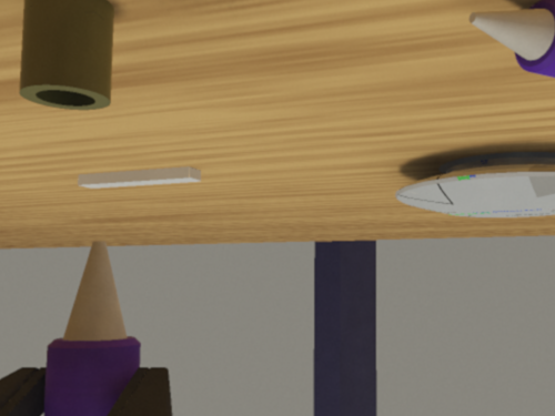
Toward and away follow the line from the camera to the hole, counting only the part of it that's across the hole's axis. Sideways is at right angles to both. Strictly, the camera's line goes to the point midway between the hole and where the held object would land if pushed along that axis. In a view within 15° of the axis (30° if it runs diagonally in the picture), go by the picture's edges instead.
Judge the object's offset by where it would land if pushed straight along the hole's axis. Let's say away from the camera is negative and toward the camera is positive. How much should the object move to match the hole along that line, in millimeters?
-20.2 mm

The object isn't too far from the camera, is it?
No, it isn't.

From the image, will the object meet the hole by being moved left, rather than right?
Yes

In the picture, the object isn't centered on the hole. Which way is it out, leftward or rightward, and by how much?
Rightward, 6.5 mm

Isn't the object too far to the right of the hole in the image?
Yes
